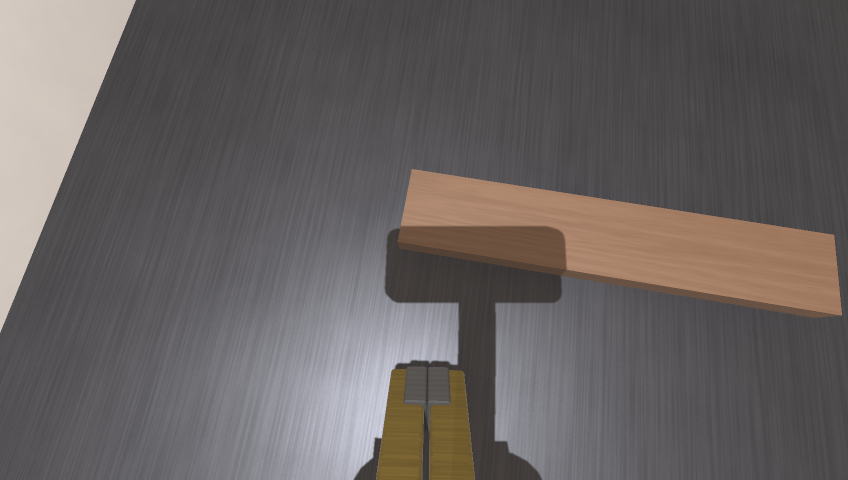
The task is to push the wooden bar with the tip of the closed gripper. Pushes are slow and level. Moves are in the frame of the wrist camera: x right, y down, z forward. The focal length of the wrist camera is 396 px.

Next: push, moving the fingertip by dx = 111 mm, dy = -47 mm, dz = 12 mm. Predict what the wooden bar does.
It slides, and turns counterclockwise by about 10° (seen from above).
